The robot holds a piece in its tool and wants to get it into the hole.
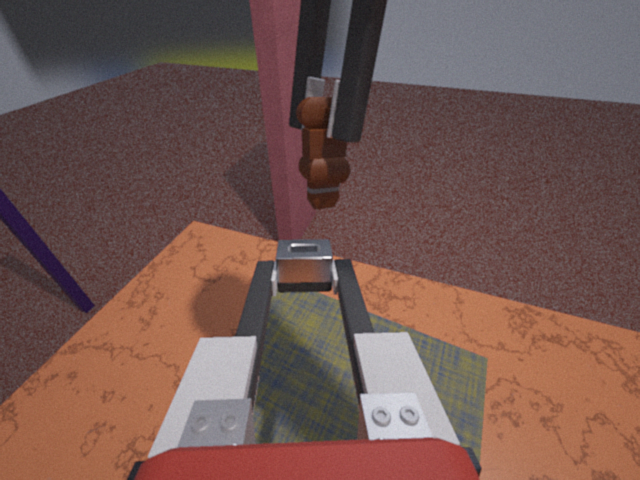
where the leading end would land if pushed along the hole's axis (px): (322, 247)
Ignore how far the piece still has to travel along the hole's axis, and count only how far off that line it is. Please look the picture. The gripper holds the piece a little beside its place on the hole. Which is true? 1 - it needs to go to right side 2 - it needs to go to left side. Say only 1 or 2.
2
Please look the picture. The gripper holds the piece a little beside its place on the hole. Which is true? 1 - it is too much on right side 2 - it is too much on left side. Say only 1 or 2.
1
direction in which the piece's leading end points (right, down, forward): [0.00, 0.91, 0.42]
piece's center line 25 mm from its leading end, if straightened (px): (323, 162)
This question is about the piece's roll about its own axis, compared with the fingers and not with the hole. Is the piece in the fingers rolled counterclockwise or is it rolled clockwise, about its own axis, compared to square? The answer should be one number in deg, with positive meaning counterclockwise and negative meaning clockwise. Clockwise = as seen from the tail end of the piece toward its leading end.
-25
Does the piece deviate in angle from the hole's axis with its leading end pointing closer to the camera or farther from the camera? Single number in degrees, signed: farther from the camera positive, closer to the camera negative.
0
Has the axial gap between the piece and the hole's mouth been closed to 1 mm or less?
no
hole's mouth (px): (304, 248)
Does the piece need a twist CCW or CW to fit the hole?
It needs an 18° twist CW.
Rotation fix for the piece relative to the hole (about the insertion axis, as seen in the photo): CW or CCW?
CW
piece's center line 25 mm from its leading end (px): (323, 162)
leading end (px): (323, 206)
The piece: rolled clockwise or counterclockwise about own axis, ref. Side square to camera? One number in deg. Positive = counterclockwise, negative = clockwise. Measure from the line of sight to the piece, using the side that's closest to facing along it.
22
